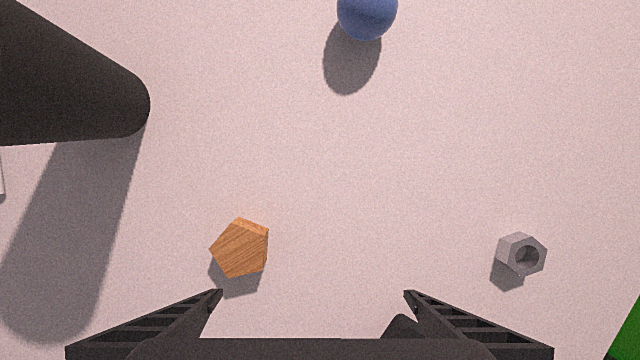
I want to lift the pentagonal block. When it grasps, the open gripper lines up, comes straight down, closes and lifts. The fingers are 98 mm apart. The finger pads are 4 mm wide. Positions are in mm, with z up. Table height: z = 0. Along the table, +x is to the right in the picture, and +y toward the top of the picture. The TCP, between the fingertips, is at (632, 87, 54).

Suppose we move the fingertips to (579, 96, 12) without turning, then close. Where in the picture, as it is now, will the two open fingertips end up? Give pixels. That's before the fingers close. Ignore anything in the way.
(162, 250) and (307, 251)

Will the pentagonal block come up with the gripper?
Yes.
